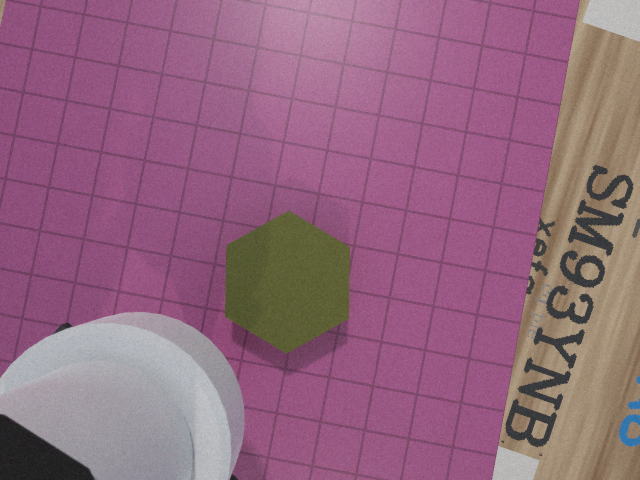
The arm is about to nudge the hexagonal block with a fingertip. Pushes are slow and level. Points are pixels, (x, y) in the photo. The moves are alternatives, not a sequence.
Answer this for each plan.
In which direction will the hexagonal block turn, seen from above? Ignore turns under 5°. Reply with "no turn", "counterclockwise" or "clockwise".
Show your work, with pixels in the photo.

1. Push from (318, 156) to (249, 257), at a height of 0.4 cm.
Center of mass: (289, 280)
Looking along the push, its line passes 2.5 cm right of the center of mass.
Pushing on the right turns it counterclockwise.
Answer: counterclockwise

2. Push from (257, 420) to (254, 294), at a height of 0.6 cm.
Center of mass: (289, 280)
Looking along the push, its line passes 1.9 cm left of the center of mass.
Pushing on the left turns it clockwise.
Answer: clockwise

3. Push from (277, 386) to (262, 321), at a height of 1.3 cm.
Center of mass: (289, 280)
Looking along the push, its line passes 1.8 cm left of the center of mass.
Pushing on the left turns it clockwise.
Answer: clockwise
